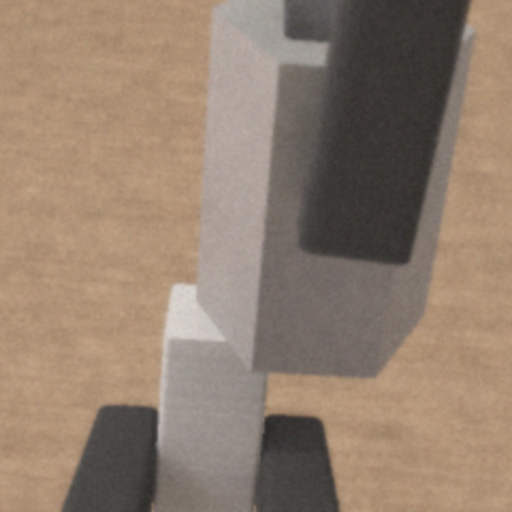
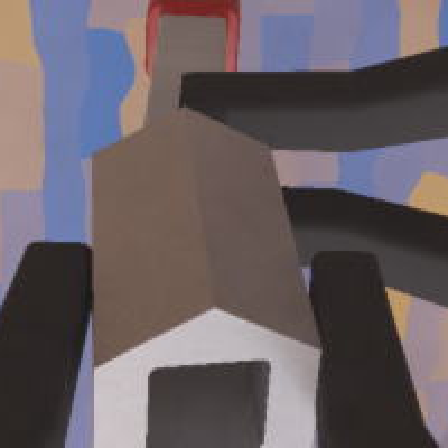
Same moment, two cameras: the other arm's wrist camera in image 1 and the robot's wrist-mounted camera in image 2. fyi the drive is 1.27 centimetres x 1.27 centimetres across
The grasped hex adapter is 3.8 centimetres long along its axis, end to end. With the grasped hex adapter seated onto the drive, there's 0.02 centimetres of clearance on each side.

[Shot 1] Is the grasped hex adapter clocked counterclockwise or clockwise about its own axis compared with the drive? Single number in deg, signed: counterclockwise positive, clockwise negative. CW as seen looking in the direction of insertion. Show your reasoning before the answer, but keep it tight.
Across its leading end, its midline runs from [202, 302] to [417, 315]
Matched to the drive, that would run from [202, 302] to [417, 315]
So it's rolled about 0°
Answer: 0

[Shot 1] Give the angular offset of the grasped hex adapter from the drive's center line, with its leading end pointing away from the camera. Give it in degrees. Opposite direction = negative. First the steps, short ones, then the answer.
If it were straight, the grasped hex adapter would be seen about 60° from end-on
It's seen about 52° from end-on
Its tail end leans 60 - 52 = 8° closer to the camera, so its leading end points farther from the camera
Answer: 8
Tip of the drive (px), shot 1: [220, 312]
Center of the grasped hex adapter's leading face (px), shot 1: [310, 309]
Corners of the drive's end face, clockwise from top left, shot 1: [172, 283], [272, 290], [272, 344], [163, 337]
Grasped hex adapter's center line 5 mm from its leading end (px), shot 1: [314, 275]
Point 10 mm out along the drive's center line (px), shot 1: [226, 239]
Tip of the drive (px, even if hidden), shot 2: [173, 246]
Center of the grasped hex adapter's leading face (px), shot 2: [180, 191]
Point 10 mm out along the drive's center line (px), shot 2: [168, 294]
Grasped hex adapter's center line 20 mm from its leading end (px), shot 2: [193, 291]
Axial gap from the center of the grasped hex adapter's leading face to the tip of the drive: 1.8 mm
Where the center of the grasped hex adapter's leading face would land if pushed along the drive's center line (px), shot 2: [181, 183]
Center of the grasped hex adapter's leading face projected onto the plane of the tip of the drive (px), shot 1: [309, 322]

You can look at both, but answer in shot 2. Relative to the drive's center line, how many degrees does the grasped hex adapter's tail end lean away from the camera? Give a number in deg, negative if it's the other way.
0

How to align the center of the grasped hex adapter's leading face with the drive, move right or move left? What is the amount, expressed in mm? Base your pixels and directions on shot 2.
0.3 mm left
